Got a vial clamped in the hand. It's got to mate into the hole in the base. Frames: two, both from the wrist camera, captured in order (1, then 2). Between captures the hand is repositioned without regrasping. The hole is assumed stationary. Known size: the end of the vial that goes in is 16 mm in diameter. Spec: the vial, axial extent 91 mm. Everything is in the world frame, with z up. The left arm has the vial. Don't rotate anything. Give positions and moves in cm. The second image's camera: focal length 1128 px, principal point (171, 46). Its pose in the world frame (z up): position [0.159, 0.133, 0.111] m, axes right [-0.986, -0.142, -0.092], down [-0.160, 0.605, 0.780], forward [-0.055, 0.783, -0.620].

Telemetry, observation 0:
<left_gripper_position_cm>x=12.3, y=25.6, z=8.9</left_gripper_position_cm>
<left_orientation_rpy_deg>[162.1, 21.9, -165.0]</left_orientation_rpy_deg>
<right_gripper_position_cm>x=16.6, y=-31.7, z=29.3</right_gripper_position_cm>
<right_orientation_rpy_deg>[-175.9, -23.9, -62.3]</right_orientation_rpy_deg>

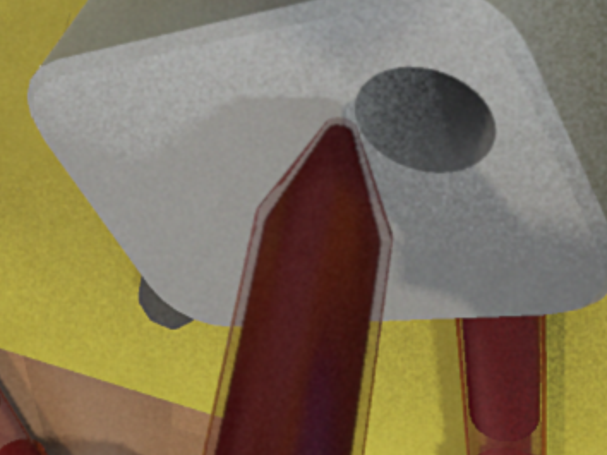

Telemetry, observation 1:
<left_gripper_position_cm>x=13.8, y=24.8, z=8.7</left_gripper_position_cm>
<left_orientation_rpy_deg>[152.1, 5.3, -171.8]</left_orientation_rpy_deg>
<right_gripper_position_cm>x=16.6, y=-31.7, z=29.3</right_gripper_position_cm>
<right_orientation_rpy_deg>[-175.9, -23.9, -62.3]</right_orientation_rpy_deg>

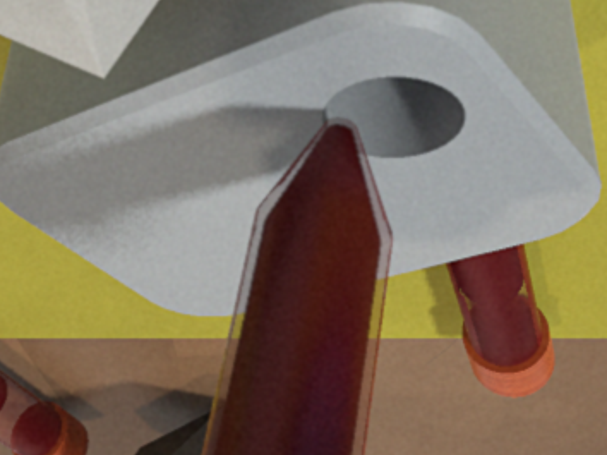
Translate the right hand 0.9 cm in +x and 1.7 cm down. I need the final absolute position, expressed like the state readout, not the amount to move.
x=17.5, y=-31.7, z=27.6
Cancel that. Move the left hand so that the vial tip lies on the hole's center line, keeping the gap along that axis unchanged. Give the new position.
x=13.2, y=24.7, z=8.7
